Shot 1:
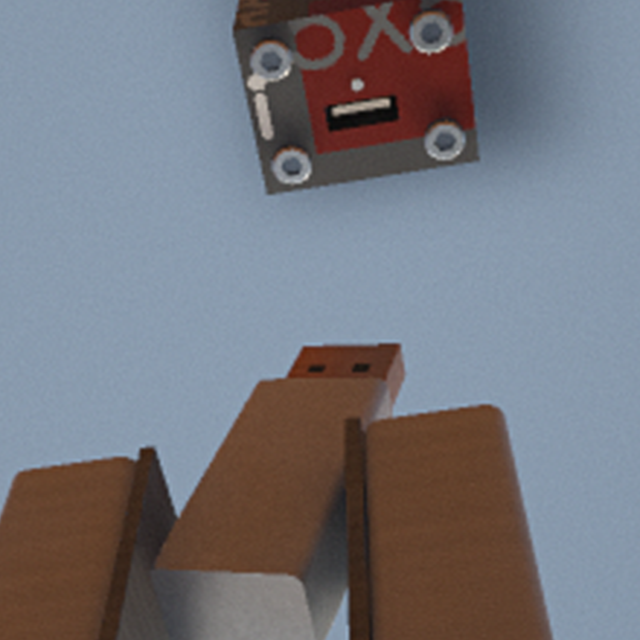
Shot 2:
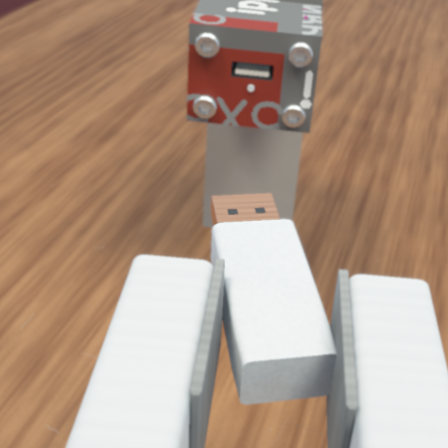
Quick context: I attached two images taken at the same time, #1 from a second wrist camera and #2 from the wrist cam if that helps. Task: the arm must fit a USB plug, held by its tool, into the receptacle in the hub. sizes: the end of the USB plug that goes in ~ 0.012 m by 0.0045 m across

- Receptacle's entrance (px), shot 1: [361, 113]
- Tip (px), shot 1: [353, 360]
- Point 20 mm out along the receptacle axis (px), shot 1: [365, 160]
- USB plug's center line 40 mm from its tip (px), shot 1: [249, 580]
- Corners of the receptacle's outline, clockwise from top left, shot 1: [323, 106], [396, 93], [399, 120], [328, 132]
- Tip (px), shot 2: [241, 203]
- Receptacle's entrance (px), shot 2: [252, 71]
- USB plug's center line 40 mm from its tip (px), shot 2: [282, 355]
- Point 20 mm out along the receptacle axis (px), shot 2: [246, 98]
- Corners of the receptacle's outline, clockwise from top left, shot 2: [231, 60], [274, 65], [272, 80], [230, 76]
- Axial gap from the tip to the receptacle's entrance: 74.8 mm
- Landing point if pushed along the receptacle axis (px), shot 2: [263, 68]
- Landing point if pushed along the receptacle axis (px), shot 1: [345, 122]

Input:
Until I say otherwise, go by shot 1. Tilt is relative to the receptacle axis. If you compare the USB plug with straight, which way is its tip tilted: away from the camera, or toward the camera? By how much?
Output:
Away from the camera, 3 degrees

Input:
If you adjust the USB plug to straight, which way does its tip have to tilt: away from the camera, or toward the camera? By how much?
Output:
Toward the camera, 3 degrees

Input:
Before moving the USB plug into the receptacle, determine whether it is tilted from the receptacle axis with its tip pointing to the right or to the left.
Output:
Right

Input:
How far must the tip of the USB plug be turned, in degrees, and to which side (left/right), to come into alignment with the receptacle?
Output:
15 degrees, left

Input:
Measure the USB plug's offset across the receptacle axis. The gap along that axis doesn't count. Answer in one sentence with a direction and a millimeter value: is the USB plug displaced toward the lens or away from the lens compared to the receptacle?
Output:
It is displaced 1.5 mm away from the lens.

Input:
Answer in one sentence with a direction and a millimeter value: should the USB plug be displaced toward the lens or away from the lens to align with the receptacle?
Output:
It should be displaced 1.5 mm toward the lens.

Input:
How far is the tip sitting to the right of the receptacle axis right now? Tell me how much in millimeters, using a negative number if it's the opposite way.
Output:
-2.9

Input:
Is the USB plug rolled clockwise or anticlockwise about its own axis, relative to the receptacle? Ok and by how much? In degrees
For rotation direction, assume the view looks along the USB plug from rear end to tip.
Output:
Anticlockwise, 1°
